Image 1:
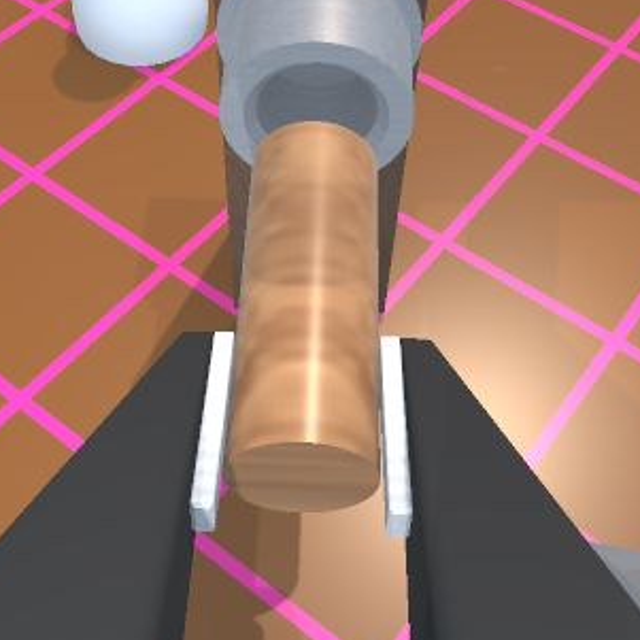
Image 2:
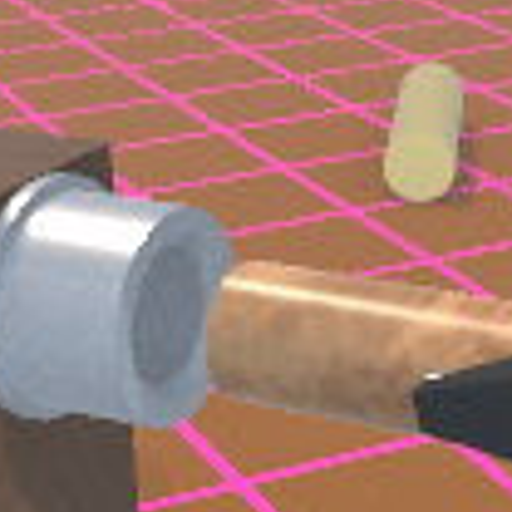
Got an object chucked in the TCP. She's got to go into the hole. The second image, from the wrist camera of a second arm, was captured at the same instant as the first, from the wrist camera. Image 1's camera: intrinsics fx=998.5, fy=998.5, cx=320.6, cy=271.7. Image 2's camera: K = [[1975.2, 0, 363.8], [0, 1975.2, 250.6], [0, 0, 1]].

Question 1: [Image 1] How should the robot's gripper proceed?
It's lined up and straight, so slide it straight in.
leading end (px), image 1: (314, 166)
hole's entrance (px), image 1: (316, 119)
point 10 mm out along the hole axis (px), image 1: (314, 166)
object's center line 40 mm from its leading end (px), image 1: (304, 406)
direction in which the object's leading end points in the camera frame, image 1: [0.03, -0.79, 0.61]
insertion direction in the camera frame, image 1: [0.02, -0.79, 0.61]
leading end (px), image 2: (243, 329)
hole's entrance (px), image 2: (178, 317)
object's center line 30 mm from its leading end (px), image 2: (453, 366)
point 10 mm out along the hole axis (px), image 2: (243, 329)
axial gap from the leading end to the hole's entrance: 9.9 mm
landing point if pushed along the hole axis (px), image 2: (178, 318)
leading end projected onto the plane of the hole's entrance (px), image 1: (316, 119)
